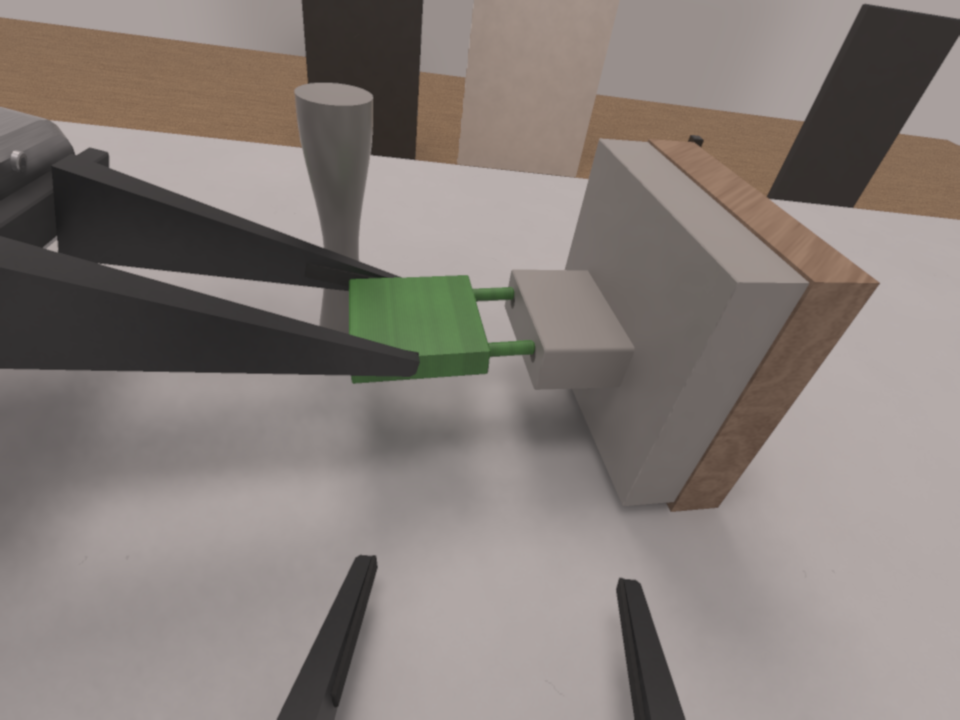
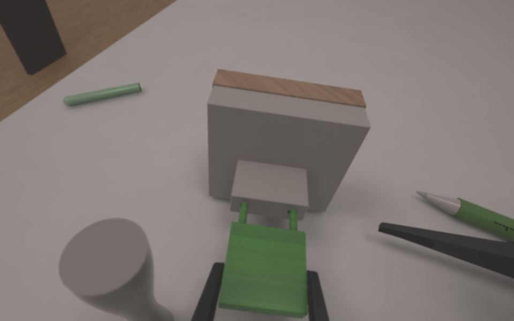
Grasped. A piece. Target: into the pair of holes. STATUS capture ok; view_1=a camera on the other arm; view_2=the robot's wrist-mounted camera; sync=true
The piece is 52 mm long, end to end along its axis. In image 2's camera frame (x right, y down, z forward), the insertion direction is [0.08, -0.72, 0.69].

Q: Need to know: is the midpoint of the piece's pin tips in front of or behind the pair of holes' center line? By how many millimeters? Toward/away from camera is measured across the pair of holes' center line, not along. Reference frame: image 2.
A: 3 mm in front
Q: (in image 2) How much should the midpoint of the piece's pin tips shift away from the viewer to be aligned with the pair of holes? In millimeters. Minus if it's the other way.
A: 3
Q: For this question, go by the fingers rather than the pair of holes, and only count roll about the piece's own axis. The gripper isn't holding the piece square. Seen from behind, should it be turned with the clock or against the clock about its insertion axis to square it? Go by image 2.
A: It should be turned against the clock.
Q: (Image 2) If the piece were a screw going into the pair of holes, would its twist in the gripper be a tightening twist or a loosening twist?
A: It would be a tightening twist of 7 degrees.
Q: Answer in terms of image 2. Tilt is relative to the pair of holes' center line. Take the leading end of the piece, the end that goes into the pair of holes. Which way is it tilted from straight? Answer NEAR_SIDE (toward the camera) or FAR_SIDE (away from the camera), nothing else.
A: NEAR_SIDE
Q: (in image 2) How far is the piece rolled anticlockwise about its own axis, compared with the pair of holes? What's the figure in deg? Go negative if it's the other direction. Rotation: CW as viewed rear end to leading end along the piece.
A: -1
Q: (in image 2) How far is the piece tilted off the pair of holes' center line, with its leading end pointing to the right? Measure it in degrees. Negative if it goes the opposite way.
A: 0
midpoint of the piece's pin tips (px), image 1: [523, 318]
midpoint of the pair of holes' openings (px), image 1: [522, 325]
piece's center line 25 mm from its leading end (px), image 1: [442, 323]
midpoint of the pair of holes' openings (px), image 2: [268, 208]
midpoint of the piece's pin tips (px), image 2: [269, 206]
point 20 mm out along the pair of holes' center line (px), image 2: [266, 241]
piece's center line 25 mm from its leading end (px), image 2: [266, 250]
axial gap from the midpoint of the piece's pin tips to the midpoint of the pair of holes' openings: 0 mm
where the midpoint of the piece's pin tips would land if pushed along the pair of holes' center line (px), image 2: [269, 206]
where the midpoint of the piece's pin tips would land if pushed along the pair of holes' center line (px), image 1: [523, 318]
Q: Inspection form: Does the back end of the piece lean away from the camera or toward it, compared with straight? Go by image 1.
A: The back end leans 2° away from the camera.
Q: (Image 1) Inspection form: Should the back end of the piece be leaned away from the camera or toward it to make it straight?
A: The back end should be leaned 2° toward the camera.
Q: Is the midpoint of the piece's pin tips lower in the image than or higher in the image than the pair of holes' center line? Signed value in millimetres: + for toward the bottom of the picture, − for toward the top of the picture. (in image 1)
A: -2
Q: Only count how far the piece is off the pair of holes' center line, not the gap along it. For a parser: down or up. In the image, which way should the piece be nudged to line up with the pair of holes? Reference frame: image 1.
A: down
